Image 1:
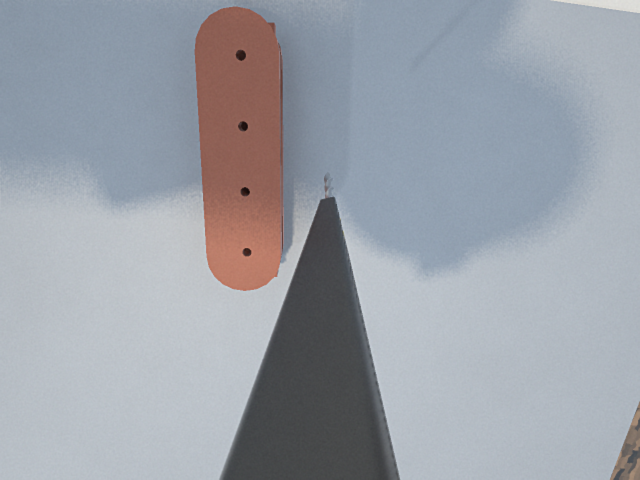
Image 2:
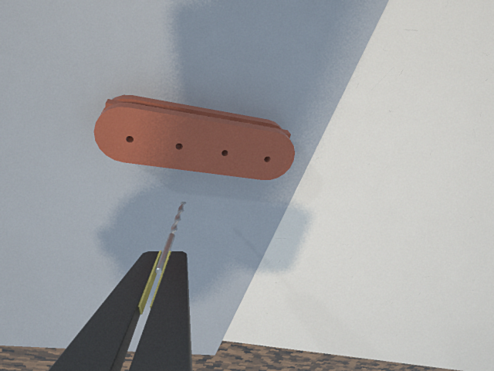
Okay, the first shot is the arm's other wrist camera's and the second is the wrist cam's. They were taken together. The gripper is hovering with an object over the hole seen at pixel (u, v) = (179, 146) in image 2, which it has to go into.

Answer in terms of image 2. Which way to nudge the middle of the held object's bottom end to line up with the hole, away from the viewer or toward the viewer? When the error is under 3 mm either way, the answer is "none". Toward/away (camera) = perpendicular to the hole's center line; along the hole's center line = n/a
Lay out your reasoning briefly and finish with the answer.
Image 2: leading end at (183, 202), hole at (179, 146)
Image 1: leading end at (328, 176), hole at (245, 191)
Let g be the gap along the axis, d the offset away from image 2's camera, and s the offset to the right in image 2
s ≈ 1.6 mm
In image 2 it looks 30.6 mm out along the axis: 0.41 g + 0.91 d - 0.01 s = 30.6
In image 1 it looks -23.9 mm out along the axis: 0.23 g - 0.75 d - 0.62 s = -23.9
Solving: g = 4.1 mm, d = 31.8 mm
Final answer: toward

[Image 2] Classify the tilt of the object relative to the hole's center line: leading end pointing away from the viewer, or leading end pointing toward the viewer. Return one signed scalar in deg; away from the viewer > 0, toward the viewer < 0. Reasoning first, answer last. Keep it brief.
Leading end at (183, 202)
50 mm back along its center line: (160, 266)
If it were straight, that would be at (185, 270)
The difference has a component of 3.6 px toward the viewer
At about 1.77 px/mm, that's 3.6 / 1.77 = 2.0 mm
Its back end leans asin(2.0 / 50) = 2° that way, so its leading end points away from the viewer
Final answer: 2
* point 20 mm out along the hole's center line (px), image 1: (235, 202)
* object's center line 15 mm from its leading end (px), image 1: (329, 191)
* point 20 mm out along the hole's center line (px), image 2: (179, 164)
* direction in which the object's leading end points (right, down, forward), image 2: [0.02, -0.46, 0.89]
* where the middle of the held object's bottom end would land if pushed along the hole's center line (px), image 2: (183, 198)
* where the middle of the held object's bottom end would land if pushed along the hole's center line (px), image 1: (328, 174)

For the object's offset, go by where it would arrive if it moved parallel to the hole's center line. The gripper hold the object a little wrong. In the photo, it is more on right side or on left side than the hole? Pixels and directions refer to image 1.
Right side

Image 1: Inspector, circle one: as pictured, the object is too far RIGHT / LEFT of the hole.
Right

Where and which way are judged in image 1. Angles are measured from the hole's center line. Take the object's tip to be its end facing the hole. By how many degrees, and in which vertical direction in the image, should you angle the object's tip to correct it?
12° down
